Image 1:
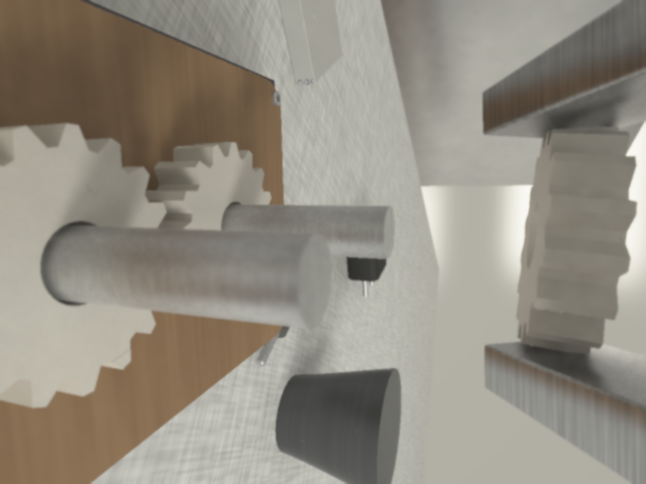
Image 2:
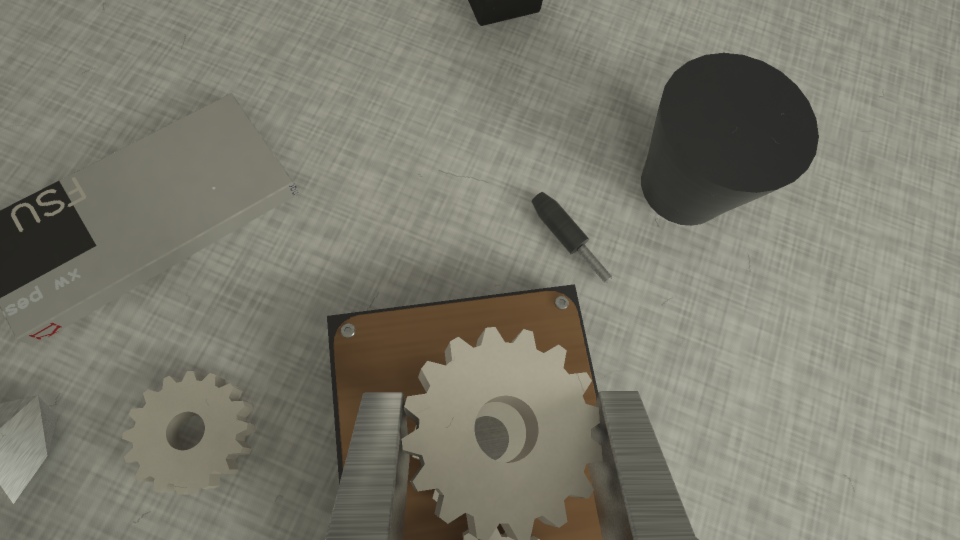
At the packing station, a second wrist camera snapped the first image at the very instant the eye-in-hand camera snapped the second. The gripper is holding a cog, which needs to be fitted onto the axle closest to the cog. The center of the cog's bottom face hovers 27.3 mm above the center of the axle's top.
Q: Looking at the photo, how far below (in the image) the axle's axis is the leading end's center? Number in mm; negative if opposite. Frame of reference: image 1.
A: -0.2

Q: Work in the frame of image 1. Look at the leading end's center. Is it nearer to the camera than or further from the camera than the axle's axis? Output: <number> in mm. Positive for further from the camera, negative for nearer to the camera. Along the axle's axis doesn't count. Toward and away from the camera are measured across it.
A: -0.4

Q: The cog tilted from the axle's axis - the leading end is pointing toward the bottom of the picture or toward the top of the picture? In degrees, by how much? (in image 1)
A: Up, 5 deg

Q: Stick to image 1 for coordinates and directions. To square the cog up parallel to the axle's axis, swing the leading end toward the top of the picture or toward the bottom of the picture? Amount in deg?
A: Down, 5 deg

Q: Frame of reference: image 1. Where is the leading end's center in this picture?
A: (532, 235)

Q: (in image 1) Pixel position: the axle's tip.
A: (389, 232)

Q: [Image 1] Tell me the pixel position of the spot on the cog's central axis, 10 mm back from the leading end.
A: (592, 242)

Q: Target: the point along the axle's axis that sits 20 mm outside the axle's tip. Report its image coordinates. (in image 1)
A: (490, 235)

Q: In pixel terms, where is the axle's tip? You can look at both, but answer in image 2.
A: (486, 438)

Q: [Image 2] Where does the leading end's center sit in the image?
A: (496, 432)

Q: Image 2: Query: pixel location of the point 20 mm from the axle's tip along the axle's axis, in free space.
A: (494, 432)

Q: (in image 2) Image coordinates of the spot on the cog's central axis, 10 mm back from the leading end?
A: (506, 428)

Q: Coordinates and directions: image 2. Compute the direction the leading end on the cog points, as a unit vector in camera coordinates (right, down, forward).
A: [-0.15, 0.32, 0.93]

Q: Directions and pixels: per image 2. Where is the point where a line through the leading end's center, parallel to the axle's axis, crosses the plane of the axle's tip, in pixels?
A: (486, 440)

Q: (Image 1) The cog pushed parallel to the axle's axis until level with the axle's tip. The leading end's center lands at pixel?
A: (389, 231)

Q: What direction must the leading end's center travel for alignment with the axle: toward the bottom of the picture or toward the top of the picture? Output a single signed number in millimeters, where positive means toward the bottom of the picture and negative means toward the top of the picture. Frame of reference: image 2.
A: -0.4

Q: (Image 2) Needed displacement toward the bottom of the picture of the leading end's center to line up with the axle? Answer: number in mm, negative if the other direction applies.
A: -0.4
